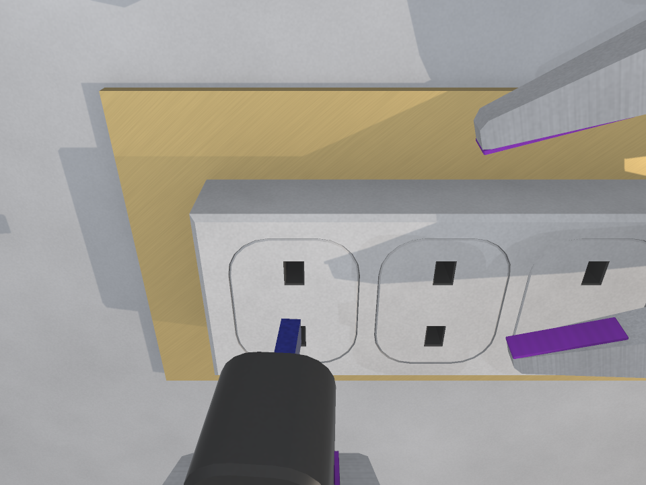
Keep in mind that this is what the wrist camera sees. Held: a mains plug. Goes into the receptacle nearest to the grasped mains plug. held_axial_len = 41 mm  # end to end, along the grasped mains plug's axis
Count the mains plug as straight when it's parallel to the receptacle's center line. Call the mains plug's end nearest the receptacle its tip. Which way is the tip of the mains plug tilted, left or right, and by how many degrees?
Right, 3.8 degrees
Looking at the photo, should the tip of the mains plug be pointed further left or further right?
It should be pointed further left.
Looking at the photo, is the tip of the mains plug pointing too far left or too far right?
It's pointing too far right.
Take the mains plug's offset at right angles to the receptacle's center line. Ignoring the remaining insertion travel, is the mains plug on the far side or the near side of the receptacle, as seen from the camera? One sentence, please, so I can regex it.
It is on the near side.
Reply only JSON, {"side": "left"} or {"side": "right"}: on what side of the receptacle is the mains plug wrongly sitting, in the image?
{"side": "right"}
